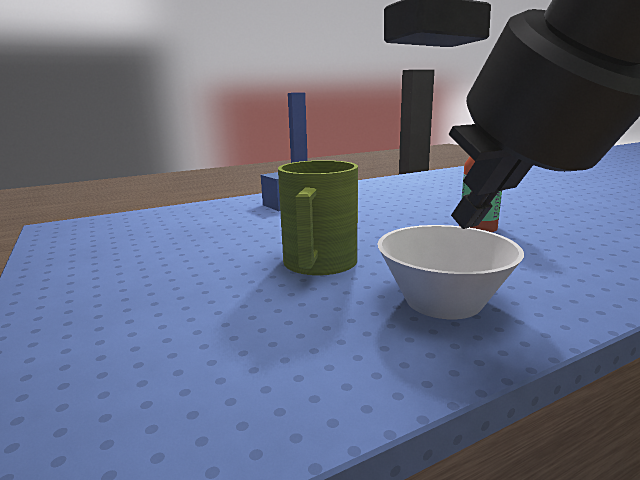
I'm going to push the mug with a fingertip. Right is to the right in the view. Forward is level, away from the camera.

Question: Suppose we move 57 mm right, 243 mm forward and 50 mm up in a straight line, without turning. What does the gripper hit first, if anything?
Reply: Nothing
